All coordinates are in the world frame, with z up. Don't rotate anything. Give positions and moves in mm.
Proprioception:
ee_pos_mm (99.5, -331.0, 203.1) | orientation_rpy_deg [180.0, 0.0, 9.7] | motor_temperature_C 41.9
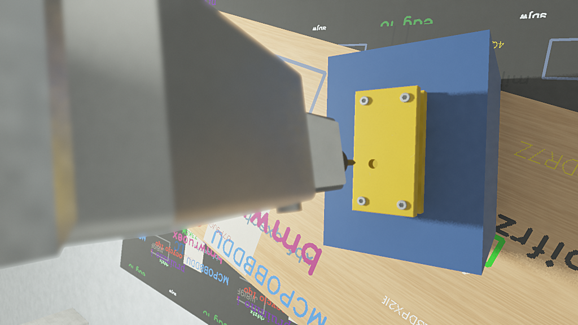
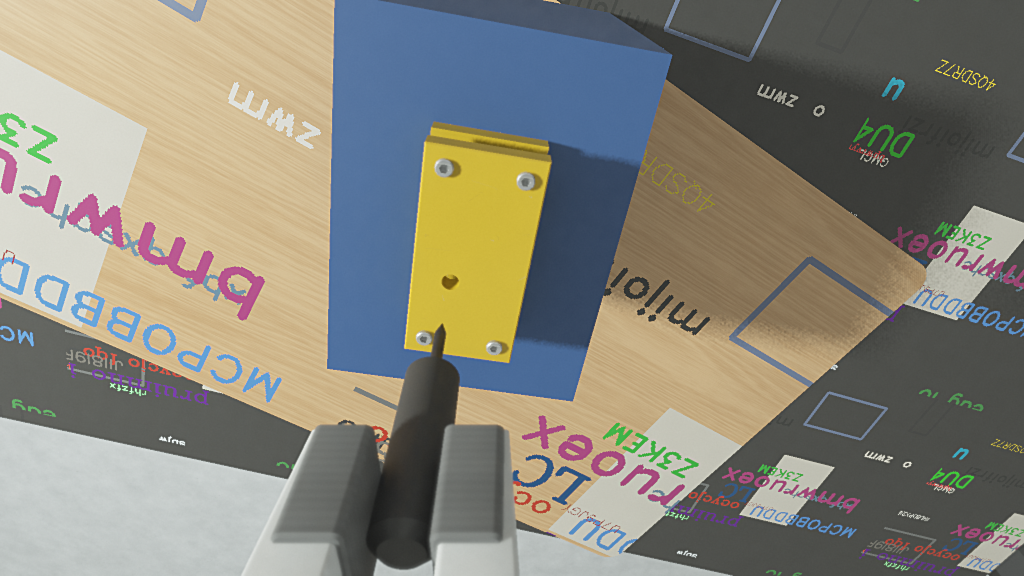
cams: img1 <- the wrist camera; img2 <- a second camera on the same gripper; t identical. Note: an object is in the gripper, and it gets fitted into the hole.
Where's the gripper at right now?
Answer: (99.5, -331.0, 203.1)
